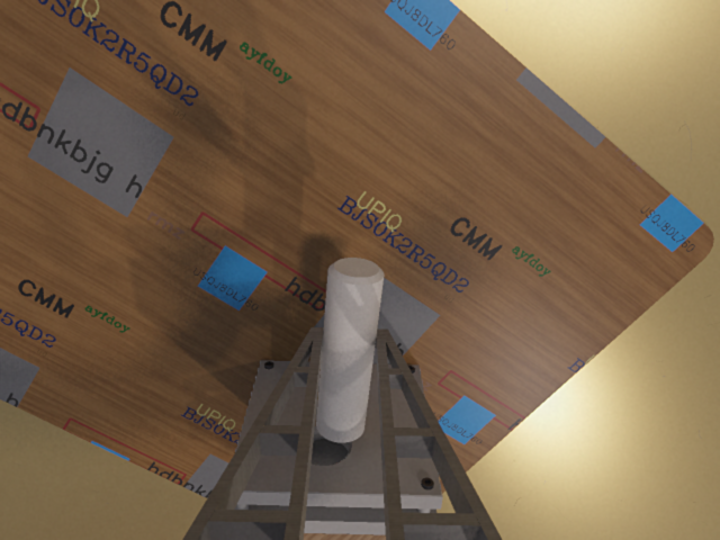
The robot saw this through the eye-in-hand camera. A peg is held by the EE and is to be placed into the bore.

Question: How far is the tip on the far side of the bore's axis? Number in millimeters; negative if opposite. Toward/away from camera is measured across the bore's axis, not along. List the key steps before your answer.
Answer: Tip at (340, 428), bore at (324, 444)
Gap along the axis ≈ 7.1 mm
Pushed straight in, it lands at (339, 441)
Its miss has a component of 3.7 px away from the camera
Scale that way ≈ 1.65 px/mm
Offset = 3.7 / 1.65 = 2.2 mm
Final answer: 2.2

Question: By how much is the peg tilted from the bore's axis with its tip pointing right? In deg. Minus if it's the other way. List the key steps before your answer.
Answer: Tip at (340, 428)
50 mm back along its center line: (350, 331)
If it were straight, that would be at (343, 331)
The difference has a component of 7.0 px right
At about 2.52 px/mm, that's 7.0 / 2.52 = 2.8 mm
Its rear end leans asin(2.8 / 50) = 3° that way, so its tip points left
Final answer: -3

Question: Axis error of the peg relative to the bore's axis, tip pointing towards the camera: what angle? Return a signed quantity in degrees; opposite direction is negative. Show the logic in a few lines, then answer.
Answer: If it were straight, the peg would be seen about 48° from end-on
It's seen about 48° from end-on
Its rear end leans 48 - 48 = 0°
Final answer: 0

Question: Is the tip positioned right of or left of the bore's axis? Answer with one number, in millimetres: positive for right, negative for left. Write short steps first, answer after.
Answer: Tip at (340, 428), bore at (324, 444)
Gap along the axis ≈ 7.1 mm
Pushed straight in, it lands at (339, 441)
Its miss has a component of 15.3 px right
Scale that way ≈ 2.27 px/mm
Offset = 15.3 / 2.27 = 6.7 mm
Final answer: 6.7

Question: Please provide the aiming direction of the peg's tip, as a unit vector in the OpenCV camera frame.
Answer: [-0.10, 0.90, 0.43]
